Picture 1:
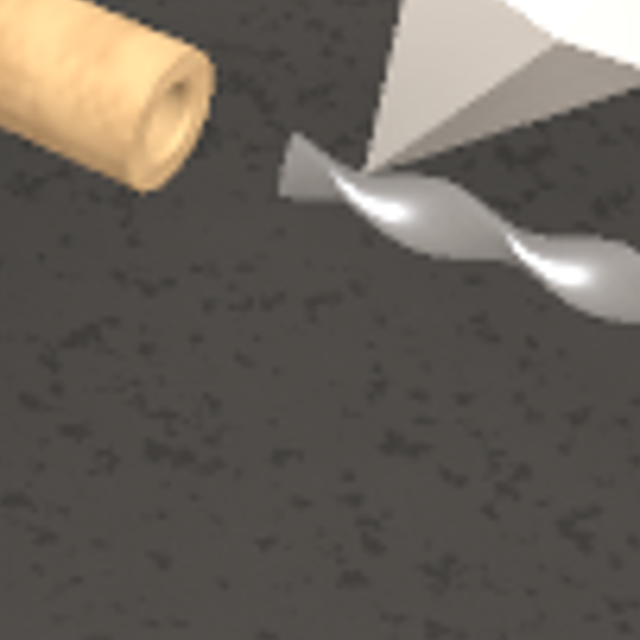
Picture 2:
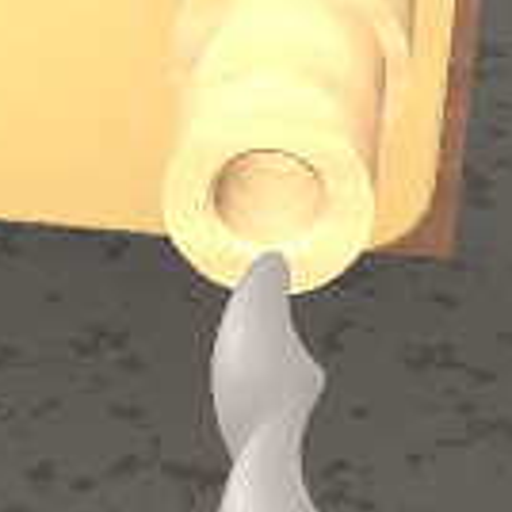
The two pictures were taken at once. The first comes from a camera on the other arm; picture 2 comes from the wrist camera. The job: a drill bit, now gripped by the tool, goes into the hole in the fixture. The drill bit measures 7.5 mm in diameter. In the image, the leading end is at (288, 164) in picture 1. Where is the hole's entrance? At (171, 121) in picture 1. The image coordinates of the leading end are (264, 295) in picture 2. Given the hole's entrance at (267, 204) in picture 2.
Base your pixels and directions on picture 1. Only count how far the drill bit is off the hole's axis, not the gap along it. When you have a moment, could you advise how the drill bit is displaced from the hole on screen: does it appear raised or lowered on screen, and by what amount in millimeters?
Raised, 0.9 mm

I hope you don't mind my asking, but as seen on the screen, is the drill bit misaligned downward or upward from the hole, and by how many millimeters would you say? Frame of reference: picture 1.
Upward, 0.9 mm

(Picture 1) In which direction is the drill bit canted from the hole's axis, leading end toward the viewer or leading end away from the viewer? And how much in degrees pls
toward, 5°

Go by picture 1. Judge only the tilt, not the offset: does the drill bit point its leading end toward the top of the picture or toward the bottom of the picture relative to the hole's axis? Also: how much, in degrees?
down, 4°
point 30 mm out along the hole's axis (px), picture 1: (424, 235)
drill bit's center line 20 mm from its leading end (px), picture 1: (471, 229)
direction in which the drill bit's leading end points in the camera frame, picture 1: [-0.87, -0.32, 0.38]
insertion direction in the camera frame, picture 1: [-0.81, -0.38, 0.45]
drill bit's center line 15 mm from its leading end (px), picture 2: (271, 415)
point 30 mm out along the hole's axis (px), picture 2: (231, 432)
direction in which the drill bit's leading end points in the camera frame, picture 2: [-0.03, -0.51, 0.86]
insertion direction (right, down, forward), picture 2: [0.08, -0.51, 0.85]
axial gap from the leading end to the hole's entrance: 13.7 mm
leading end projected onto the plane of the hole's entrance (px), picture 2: (278, 199)
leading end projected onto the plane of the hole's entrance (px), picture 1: (175, 113)
